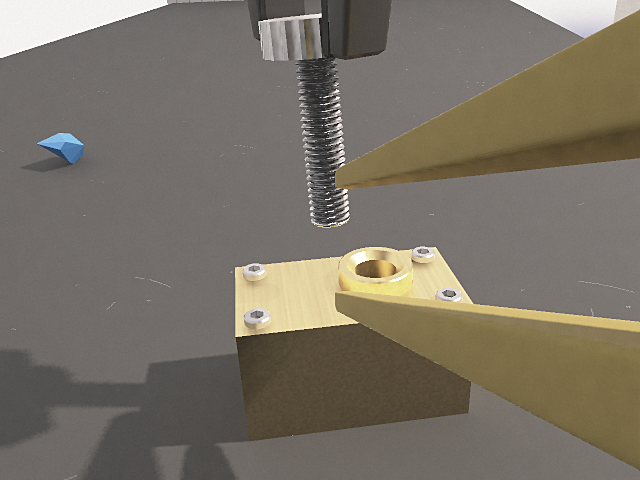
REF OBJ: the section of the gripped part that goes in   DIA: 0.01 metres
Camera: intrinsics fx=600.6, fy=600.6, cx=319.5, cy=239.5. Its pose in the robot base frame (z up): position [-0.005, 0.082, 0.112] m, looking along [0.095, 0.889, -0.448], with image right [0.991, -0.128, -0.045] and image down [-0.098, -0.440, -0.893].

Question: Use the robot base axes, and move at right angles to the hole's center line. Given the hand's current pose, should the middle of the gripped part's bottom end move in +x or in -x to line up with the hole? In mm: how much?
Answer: +x, 12.0 mm

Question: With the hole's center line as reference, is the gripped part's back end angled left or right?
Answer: Left

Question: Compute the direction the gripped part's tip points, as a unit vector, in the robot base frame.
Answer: [0.04, -0.08, -1.00]

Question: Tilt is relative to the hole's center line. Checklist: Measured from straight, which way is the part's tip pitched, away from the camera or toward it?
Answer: The tip is pitched 4° toward the camera.

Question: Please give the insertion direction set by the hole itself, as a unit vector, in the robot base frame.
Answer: [0.00, 0.00, -1.00]

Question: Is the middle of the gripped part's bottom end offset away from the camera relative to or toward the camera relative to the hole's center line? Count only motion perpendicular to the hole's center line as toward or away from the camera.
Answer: Toward

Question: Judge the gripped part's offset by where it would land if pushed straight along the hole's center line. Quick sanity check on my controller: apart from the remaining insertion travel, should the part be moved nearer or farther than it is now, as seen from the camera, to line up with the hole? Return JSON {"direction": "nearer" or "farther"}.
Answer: {"direction": "farther"}

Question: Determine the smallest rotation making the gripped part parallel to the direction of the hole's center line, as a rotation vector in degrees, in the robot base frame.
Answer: [4, 2, 0]

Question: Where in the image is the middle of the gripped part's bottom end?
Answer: (330, 220)

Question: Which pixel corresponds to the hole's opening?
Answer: (375, 263)

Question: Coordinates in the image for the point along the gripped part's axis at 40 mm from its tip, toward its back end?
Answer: (315, 56)

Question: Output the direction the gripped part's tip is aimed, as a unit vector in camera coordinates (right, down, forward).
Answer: [0.09, 0.92, 0.38]

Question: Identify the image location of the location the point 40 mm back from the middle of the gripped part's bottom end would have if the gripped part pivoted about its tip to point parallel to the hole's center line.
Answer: (323, 57)

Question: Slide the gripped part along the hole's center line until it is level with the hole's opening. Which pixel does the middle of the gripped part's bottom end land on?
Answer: (332, 272)

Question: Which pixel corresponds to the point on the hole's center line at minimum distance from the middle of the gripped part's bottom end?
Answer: (375, 212)
